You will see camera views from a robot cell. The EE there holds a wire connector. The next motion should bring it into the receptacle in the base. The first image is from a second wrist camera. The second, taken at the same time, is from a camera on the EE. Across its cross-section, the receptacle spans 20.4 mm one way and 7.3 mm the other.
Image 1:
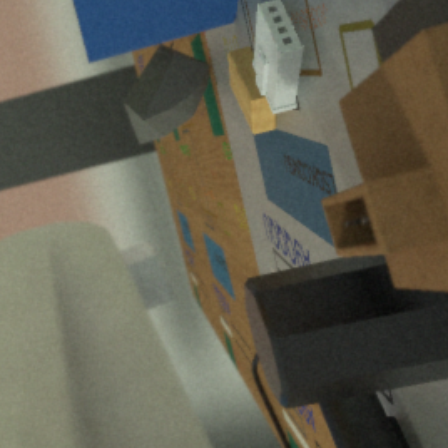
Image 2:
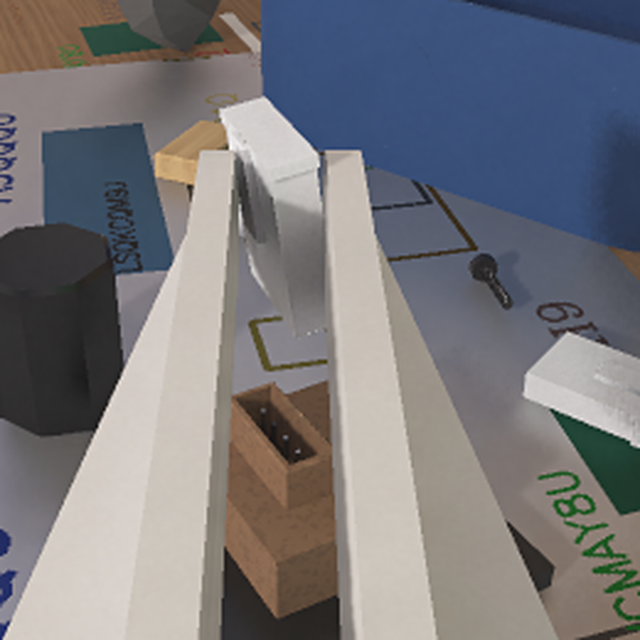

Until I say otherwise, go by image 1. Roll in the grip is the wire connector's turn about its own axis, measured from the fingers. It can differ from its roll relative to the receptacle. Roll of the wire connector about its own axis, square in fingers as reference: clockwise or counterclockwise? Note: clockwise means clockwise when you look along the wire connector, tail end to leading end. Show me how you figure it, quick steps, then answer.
Across its leading end, its midline runs from (153, 246) to (170, 287)
Square in the fingers, that would run from (154, 248) to (168, 284)
So it's rolled about 20° counterclockwise
So: Counterclockwise
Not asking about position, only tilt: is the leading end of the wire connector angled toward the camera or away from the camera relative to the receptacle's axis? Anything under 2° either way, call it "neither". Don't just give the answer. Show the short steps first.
If it were straight, the wire connector would be seen about 88° from end-on
It's seen about 89° from end-on
Its tail end leans 89 - 88 = 1° away from the camera, so its leading end points toward the camera
So: neither
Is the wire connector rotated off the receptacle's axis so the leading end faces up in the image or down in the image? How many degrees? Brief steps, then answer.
Leading end at (161, 266)
10 mm back along its center line: (99, 290)
If it were straight, that would be at (96, 281)
The difference has a component of 9.2 px down in the image
At about 6.62 px/mm, that's 9.2 / 6.62 = 1.4 mm
Its tail end leans asin(1.4 / 10) = 8° that way, so its leading end points up in the image
So: Up, 8°
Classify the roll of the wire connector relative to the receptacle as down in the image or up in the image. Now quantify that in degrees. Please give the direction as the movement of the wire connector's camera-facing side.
Down, 8°
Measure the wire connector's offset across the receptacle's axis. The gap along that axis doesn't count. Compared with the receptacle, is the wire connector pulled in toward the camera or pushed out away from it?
Pulled in
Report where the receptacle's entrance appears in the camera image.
(348, 223)
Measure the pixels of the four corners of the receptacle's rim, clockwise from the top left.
(324, 206), (362, 193), (378, 245), (336, 249)
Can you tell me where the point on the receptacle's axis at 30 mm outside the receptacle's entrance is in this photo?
(150, 268)
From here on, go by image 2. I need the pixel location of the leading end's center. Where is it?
(293, 298)
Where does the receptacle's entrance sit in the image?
(279, 423)
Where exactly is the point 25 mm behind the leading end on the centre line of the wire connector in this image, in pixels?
(270, 156)
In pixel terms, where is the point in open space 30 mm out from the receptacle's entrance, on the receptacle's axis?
(278, 275)
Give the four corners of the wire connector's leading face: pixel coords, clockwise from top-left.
(252, 273), (290, 261), (338, 325), (296, 340)
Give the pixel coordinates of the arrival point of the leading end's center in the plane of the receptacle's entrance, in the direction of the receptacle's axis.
(293, 439)
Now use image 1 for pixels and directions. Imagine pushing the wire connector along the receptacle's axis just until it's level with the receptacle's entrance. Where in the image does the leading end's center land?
(358, 222)
